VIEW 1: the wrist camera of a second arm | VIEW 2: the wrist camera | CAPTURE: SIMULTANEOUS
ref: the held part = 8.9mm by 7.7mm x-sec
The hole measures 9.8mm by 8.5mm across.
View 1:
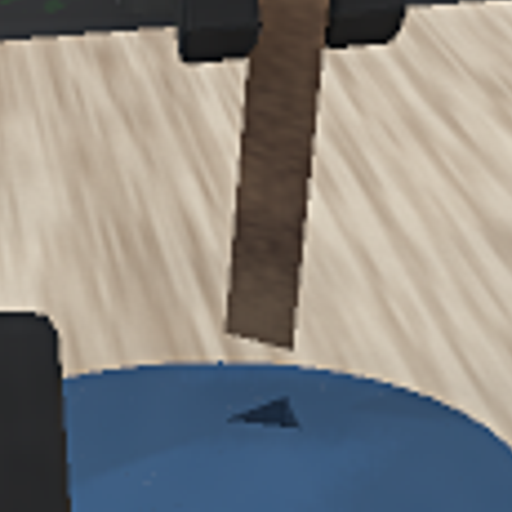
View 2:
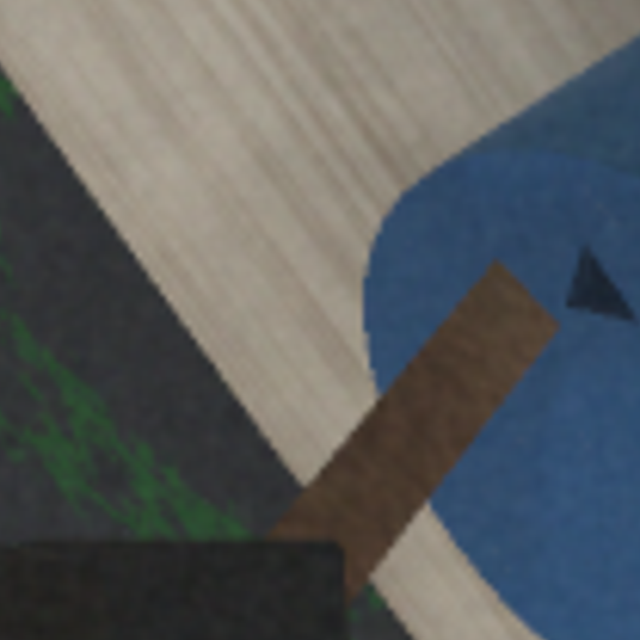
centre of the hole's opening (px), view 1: (270, 414)
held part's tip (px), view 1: (265, 332)
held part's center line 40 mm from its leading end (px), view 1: (294, 32)
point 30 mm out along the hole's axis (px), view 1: (262, 184)
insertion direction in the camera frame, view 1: [0.05, 0.90, 0.44]
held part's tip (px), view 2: (513, 301)
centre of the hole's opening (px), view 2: (596, 290)
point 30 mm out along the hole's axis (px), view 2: (388, 460)
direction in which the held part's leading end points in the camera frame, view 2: [0.48, -0.72, 0.51]
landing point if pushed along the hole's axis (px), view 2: (574, 254)
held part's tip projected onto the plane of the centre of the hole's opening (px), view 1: (268, 400)

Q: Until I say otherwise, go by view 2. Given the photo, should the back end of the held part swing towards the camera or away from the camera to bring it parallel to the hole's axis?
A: away

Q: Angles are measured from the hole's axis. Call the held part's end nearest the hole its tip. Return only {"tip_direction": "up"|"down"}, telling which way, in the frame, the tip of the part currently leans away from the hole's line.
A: {"tip_direction": "up"}
